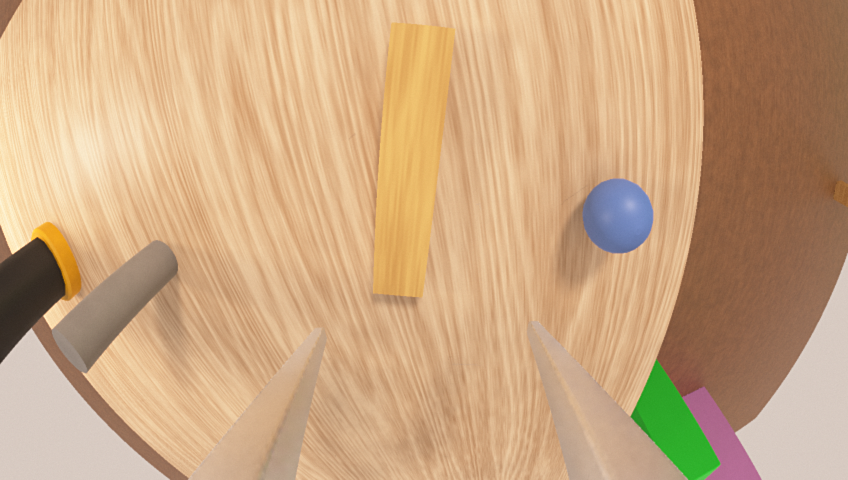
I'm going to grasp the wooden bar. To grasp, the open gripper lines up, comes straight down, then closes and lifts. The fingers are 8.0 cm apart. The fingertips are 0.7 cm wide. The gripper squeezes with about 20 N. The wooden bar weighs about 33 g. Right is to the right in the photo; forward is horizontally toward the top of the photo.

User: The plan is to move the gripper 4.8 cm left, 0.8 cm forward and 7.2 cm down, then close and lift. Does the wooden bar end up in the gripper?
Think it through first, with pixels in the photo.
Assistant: Open fingertips: (278, 237) and (410, 232)
Their height above the table: 0.3 cm
Way in: a finger hits the wooden bar at (410, 244).
Answer: No.
